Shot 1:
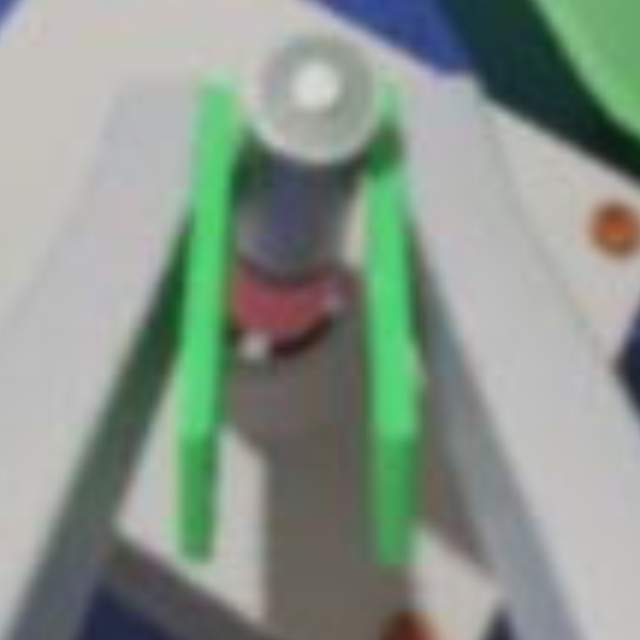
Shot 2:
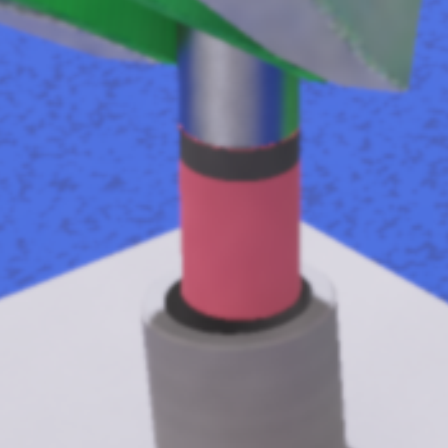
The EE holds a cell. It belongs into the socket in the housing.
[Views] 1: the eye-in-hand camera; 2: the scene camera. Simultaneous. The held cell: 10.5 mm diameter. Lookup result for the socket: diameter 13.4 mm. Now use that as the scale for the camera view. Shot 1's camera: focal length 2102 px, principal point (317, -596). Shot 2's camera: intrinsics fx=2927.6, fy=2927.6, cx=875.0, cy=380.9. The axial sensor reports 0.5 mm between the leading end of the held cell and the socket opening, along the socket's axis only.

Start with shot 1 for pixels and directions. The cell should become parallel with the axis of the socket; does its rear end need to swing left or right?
Left
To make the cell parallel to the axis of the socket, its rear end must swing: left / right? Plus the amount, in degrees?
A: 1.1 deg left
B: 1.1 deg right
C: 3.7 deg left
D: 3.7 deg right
C
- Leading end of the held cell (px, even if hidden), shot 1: (275, 281)
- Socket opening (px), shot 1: (272, 283)
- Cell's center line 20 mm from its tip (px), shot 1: (292, 204)
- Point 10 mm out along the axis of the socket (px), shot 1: (273, 247)
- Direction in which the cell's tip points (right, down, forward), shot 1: [-0.08, 0.65, 0.75]
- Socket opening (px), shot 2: (238, 297)
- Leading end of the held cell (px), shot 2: (241, 292)
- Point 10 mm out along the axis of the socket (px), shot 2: (230, 199)
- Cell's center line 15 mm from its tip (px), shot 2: (239, 146)
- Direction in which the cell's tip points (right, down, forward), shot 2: [-0.11, 0.85, 0.52]
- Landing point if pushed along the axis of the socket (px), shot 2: (241, 297)
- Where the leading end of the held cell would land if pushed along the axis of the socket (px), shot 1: (275, 283)
